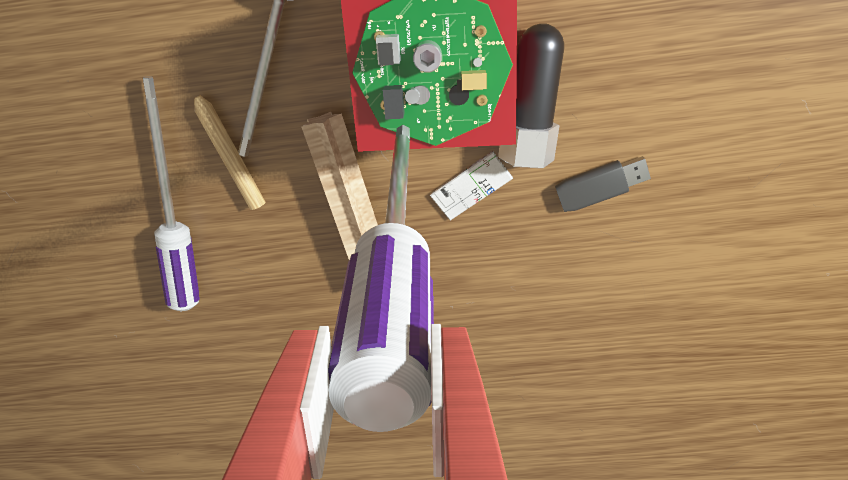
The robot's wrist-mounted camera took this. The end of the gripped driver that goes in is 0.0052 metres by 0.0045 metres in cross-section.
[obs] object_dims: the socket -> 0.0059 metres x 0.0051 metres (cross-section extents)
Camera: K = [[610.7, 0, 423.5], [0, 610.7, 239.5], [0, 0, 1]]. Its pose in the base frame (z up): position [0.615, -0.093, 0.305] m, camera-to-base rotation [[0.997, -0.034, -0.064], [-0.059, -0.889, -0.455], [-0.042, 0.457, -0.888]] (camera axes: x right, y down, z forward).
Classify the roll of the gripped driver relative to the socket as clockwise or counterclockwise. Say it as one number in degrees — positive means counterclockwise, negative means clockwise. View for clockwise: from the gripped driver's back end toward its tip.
-2

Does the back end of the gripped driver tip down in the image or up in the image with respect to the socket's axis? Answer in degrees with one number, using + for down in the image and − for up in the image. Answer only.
3

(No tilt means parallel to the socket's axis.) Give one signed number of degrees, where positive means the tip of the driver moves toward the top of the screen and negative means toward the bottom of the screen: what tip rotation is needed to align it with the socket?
-3

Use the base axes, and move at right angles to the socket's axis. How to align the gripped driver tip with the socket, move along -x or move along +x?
+x

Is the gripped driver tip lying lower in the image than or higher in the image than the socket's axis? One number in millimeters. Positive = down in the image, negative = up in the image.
24

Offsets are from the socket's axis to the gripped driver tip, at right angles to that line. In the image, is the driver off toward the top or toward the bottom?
Bottom

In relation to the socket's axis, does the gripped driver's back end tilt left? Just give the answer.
no

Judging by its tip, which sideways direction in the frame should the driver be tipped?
Right

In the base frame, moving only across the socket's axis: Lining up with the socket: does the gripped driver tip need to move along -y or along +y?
+y

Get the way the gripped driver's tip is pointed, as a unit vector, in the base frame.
[-0.04, 0.06, -1.00]

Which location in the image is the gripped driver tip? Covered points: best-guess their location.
(403, 131)

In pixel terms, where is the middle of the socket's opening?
(427, 58)

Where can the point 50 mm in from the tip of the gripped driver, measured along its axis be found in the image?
(397, 192)

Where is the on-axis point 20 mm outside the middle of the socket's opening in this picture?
(425, 70)

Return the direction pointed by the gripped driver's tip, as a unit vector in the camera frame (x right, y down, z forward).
[0.00, -0.51, 0.86]

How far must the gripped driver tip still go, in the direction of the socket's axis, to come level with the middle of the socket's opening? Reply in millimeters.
Can't tell exactly when looking along the axis: about 3 to 27 mm. A side view would help.

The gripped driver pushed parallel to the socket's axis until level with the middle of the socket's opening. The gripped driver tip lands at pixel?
(404, 124)
